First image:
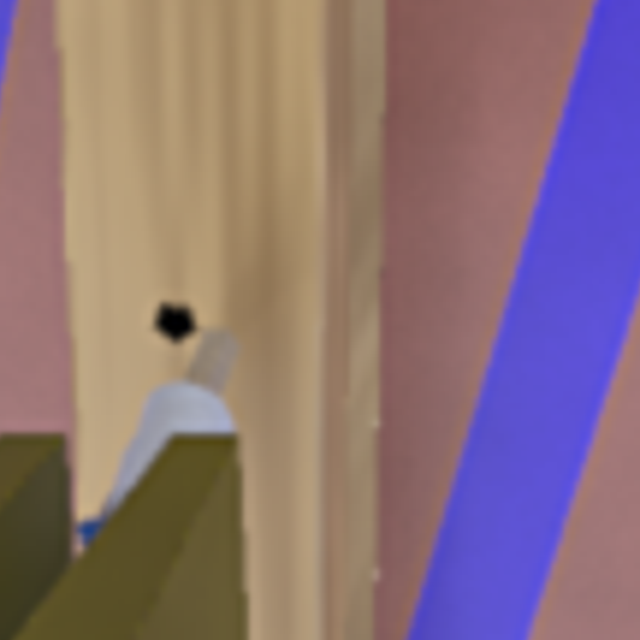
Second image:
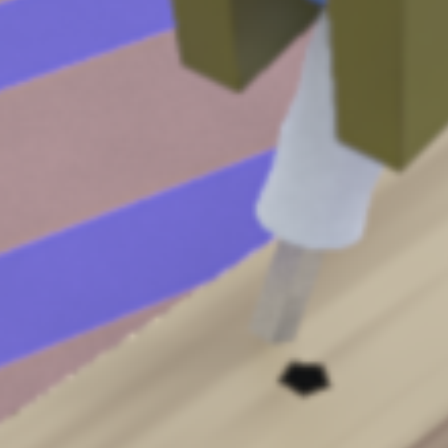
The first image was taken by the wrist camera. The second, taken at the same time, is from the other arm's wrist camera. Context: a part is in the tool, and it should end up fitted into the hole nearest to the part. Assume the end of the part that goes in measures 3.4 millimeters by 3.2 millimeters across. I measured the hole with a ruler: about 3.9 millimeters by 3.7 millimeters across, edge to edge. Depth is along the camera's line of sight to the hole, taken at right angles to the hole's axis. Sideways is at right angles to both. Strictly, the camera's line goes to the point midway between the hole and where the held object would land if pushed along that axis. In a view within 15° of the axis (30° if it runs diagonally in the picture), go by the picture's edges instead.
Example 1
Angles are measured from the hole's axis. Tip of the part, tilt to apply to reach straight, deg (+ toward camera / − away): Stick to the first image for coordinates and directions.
-16°

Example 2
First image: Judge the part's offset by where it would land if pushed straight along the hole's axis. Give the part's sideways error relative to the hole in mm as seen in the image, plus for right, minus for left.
+3.9 mm
